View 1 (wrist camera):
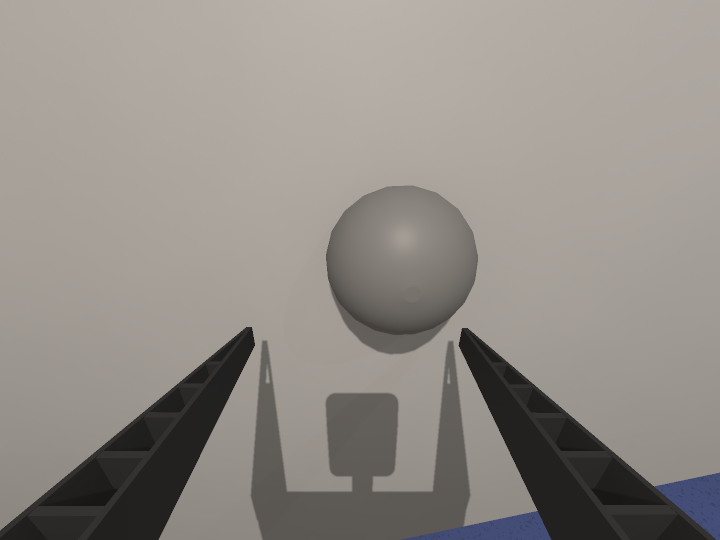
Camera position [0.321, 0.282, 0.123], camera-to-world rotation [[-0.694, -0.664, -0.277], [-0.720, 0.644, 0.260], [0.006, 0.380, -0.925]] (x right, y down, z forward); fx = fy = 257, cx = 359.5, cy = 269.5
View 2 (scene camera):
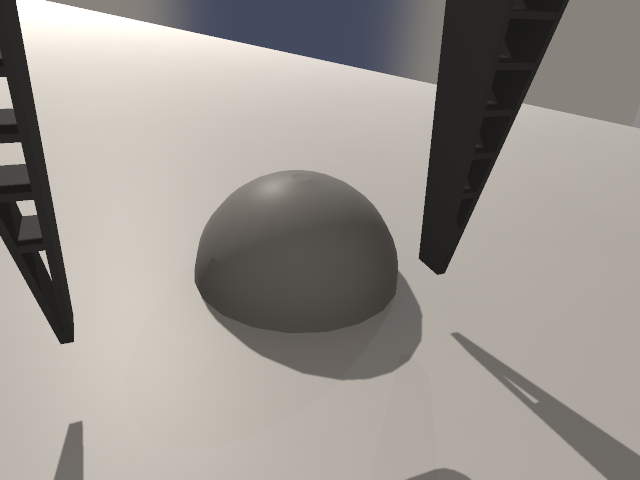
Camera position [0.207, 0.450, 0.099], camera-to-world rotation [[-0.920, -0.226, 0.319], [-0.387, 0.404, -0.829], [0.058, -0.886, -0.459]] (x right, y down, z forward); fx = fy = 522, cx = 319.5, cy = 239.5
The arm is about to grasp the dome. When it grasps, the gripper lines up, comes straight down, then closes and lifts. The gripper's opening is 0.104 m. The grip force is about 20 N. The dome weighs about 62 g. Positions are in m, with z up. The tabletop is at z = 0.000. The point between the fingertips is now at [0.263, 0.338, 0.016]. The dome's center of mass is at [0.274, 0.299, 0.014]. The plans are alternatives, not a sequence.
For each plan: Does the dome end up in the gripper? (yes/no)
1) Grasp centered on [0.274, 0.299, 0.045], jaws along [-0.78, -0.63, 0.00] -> no
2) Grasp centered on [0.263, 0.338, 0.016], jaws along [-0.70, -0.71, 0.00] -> no
